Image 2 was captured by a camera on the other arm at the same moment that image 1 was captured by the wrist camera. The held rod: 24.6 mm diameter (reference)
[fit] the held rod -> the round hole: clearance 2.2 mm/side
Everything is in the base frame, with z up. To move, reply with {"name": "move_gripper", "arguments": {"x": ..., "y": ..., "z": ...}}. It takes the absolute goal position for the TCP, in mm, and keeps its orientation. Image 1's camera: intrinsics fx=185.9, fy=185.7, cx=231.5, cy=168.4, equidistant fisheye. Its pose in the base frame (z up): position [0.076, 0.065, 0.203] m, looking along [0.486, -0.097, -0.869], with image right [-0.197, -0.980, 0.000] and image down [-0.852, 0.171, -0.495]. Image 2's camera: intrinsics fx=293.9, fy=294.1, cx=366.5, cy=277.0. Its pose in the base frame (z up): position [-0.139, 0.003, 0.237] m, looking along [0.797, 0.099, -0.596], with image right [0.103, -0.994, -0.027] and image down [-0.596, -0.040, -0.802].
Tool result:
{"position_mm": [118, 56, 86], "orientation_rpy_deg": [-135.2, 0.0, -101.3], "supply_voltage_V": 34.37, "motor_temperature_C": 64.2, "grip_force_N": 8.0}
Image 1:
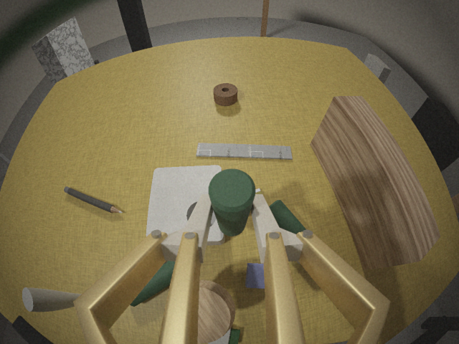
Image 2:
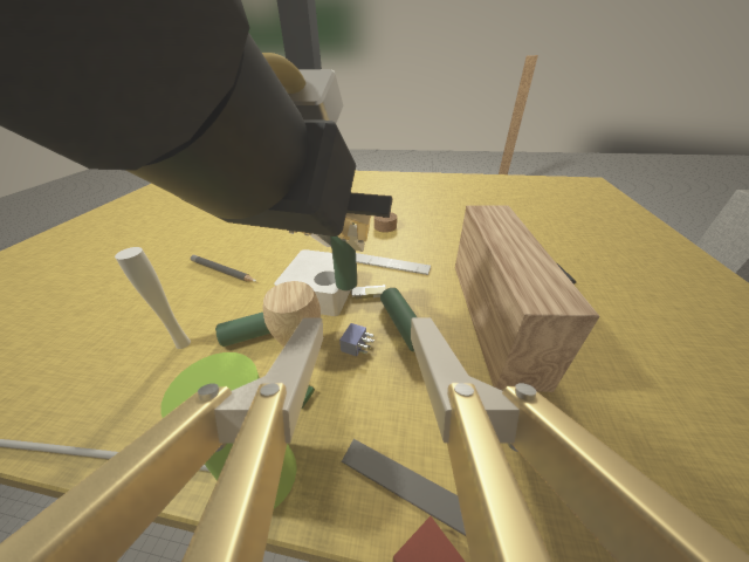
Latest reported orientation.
[-135.2, 0.0, -101.3]
